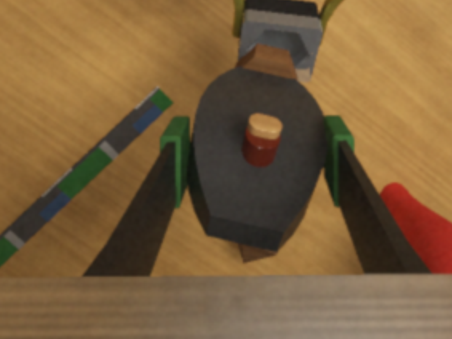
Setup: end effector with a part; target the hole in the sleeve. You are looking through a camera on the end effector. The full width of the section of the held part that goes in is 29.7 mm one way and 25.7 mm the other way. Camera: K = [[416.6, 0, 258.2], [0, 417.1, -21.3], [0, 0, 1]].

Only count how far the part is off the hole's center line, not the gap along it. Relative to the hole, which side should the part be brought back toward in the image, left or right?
Right
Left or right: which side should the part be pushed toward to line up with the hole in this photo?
right
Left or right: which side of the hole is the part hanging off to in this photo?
left
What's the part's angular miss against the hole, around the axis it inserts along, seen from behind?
4 degrees clockwise
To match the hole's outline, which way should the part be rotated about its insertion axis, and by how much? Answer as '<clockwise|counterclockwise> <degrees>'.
counterclockwise 4
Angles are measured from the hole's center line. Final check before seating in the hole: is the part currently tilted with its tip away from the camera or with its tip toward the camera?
It is tilted with its tip 5° away from the camera.
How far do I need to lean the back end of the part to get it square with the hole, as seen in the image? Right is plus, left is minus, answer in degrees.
5°
